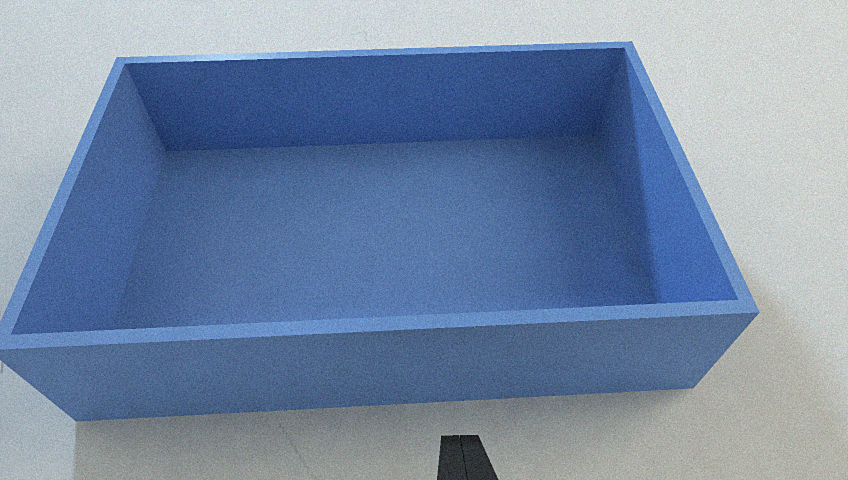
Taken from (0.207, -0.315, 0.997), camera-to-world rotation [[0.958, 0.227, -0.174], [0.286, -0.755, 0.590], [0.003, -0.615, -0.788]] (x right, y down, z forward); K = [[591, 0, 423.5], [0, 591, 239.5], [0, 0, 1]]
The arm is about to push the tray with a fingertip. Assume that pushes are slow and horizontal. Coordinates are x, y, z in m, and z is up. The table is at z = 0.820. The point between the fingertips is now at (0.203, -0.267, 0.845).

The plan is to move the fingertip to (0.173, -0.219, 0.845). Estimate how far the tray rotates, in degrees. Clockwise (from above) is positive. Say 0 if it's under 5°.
0
